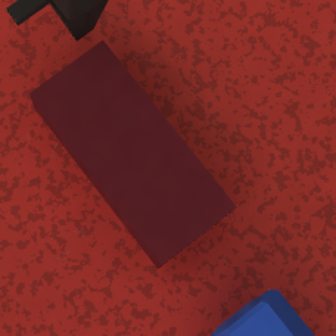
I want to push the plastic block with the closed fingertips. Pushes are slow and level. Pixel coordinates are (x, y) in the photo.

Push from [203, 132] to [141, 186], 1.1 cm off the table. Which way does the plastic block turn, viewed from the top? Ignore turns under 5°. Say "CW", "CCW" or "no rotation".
CW
